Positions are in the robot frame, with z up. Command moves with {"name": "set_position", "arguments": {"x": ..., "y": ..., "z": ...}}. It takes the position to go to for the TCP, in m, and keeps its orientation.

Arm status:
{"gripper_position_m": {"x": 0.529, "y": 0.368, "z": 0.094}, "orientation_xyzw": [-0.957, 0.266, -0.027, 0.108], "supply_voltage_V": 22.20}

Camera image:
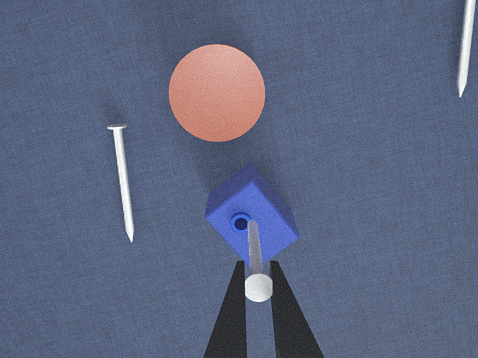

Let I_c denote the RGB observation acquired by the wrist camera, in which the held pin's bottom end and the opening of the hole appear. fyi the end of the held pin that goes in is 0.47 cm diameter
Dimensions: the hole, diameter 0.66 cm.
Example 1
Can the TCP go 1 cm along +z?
{"name": "set_position", "arguments": {"x": 0.529, "y": 0.368, "z": 0.104}}
